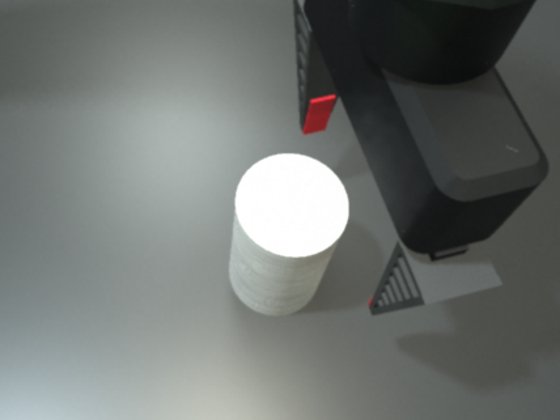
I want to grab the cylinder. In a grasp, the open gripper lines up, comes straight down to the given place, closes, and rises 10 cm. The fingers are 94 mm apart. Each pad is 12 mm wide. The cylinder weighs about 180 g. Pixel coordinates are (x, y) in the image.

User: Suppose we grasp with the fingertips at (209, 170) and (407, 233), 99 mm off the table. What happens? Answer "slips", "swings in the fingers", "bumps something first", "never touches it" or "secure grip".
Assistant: never touches it
